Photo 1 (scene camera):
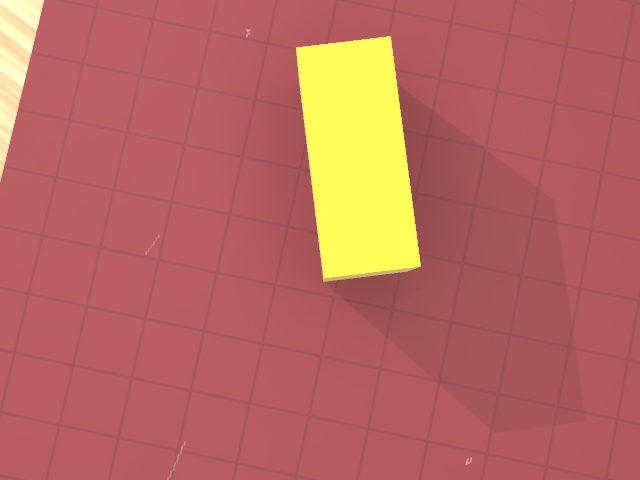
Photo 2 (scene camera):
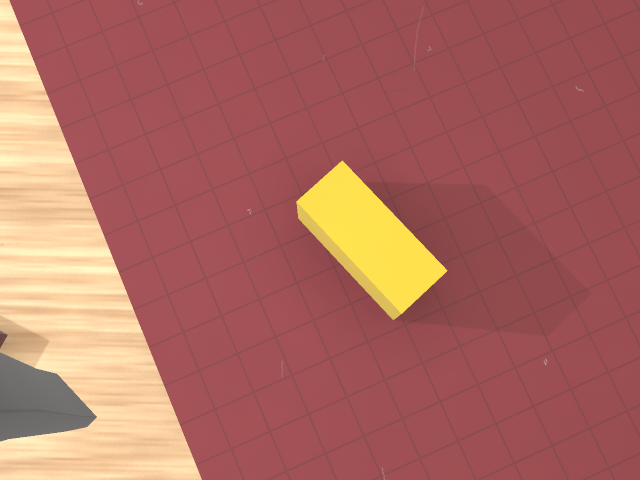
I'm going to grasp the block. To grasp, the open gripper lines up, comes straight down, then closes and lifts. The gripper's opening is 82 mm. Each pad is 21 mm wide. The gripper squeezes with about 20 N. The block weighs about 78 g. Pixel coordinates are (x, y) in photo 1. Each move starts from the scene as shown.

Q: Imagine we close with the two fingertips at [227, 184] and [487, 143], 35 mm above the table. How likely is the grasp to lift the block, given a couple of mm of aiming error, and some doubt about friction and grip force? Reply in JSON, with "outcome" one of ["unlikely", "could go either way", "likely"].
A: {"outcome": "likely"}

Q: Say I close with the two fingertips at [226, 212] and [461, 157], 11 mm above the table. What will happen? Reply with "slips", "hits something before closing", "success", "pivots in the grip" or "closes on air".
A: success

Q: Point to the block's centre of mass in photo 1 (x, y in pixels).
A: [355, 166]
